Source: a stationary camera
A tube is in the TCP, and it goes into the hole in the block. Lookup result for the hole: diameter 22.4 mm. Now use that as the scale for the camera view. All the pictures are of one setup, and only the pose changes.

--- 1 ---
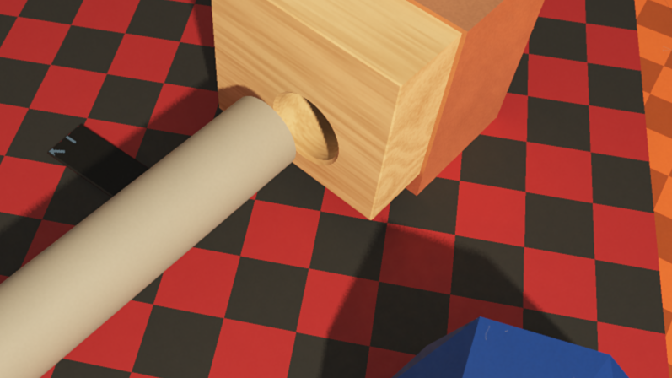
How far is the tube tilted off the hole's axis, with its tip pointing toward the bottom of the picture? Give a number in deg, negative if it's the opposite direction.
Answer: 0

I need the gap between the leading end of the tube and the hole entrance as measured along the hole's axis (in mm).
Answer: 10

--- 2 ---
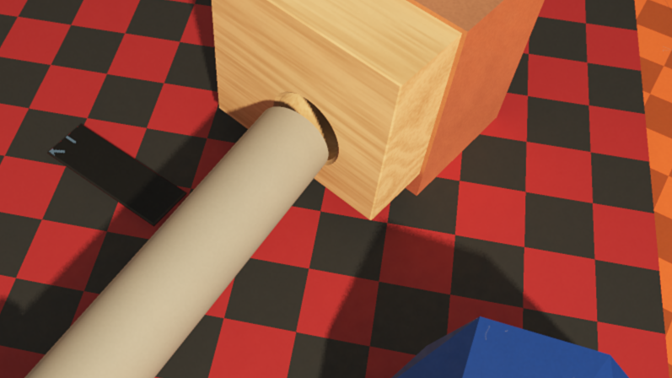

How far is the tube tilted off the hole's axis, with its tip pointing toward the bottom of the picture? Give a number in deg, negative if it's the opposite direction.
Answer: -8

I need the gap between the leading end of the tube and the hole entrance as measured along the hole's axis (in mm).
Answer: 5

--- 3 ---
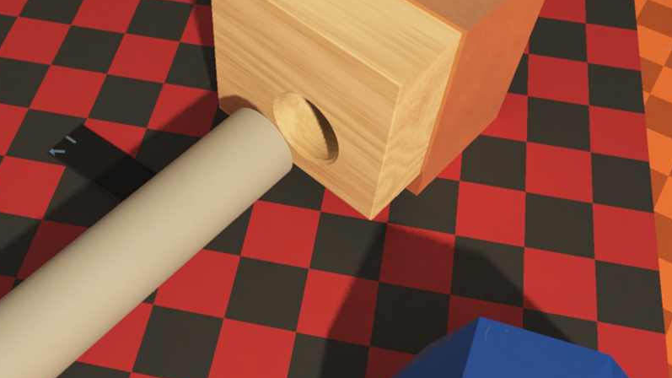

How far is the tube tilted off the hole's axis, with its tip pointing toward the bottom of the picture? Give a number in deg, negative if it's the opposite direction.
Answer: -1

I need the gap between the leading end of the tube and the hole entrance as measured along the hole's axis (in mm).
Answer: 11

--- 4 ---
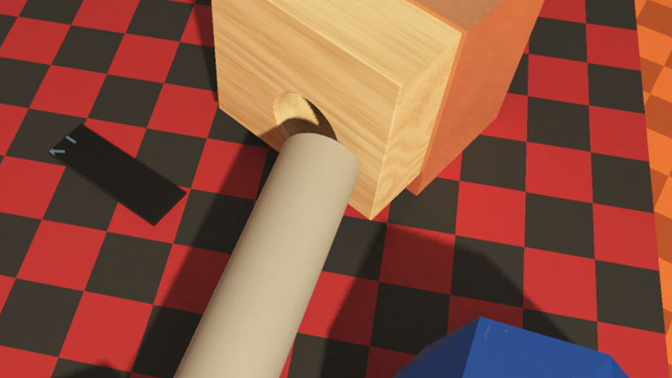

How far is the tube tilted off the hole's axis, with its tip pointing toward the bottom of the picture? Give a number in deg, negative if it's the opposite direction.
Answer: -20

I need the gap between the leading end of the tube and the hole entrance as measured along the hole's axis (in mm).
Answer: 5

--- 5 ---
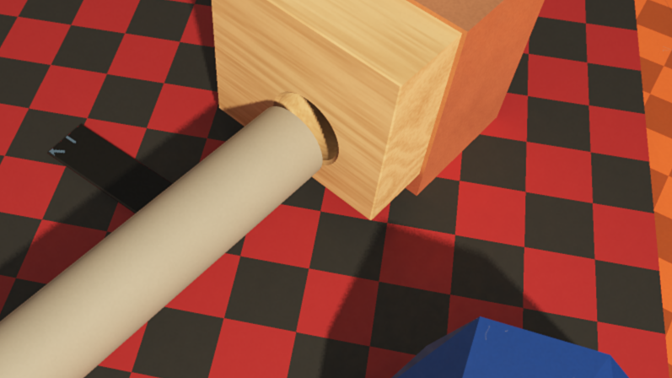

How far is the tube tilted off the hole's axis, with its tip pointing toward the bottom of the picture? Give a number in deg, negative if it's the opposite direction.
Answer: 0

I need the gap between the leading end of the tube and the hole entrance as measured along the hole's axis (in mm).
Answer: 5

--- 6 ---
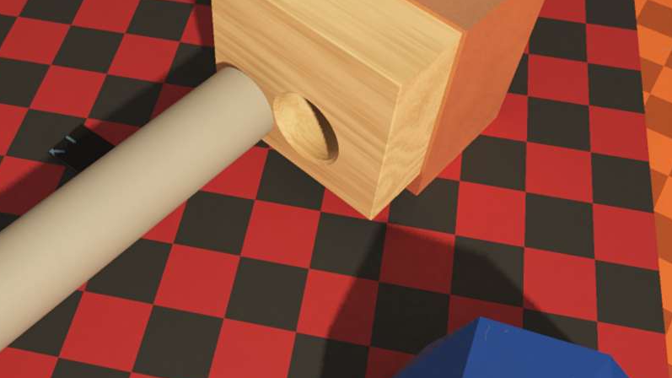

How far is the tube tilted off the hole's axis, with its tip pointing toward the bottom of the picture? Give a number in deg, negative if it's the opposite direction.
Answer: 0

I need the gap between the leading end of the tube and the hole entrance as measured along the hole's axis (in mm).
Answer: 6

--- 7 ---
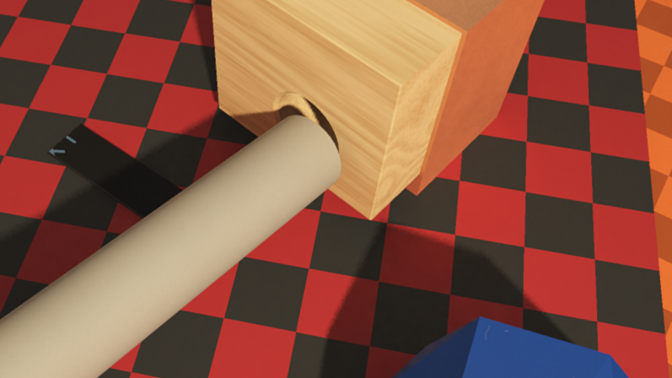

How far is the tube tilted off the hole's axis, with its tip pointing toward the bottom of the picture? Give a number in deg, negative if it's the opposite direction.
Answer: +3

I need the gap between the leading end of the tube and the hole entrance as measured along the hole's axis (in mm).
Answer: 6

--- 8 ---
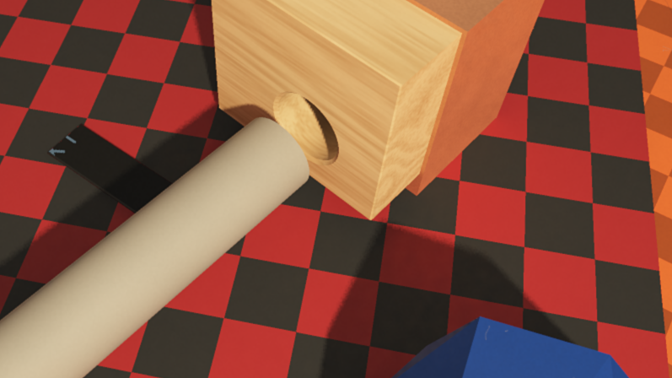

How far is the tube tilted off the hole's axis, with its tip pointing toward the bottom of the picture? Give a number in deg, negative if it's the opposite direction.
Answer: 0

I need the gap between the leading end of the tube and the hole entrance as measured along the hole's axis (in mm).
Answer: 11
